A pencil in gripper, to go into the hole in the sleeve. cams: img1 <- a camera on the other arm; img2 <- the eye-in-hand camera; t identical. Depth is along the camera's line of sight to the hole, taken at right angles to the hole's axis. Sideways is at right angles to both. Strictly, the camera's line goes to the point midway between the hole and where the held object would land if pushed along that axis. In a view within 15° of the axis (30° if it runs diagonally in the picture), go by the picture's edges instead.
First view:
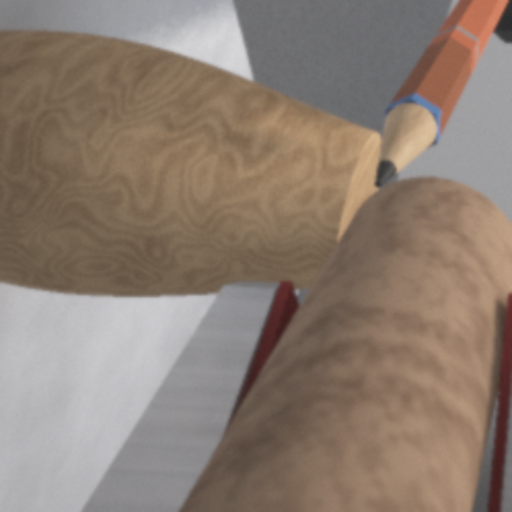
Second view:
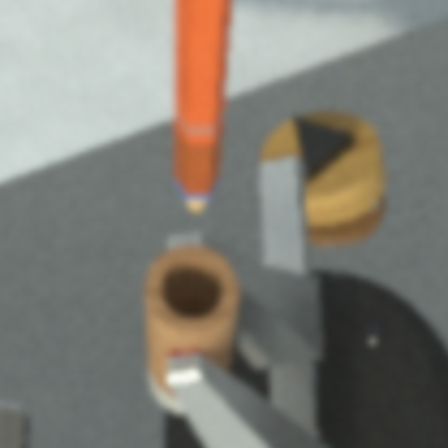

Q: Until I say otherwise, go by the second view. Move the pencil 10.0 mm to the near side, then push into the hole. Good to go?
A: Yes. It's already straight, so go ahead.
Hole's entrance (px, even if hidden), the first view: [434, 257]
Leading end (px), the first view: [377, 184]
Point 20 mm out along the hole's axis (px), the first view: [474, 156]
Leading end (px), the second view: [195, 212]
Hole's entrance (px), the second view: [191, 288]
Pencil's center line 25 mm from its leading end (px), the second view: [197, 154]
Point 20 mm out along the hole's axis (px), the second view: [193, 249]
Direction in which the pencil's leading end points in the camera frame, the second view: [0.05, 0.56, 0.83]
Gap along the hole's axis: 13.0 mm
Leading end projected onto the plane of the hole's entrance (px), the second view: [194, 239]
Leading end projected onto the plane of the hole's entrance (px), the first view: [338, 252]
